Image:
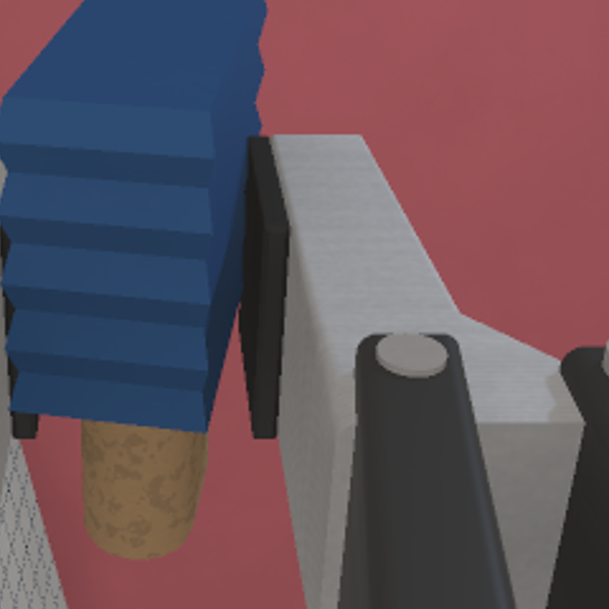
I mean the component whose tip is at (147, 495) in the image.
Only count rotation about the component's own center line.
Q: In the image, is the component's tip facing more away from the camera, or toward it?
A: away

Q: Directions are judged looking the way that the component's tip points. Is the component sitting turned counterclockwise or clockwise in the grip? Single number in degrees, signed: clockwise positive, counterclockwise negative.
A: 11

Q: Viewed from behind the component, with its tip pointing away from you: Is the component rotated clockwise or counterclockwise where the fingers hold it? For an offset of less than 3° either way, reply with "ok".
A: clockwise

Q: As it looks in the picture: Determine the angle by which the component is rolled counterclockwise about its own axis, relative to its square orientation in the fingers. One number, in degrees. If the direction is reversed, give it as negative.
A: -11
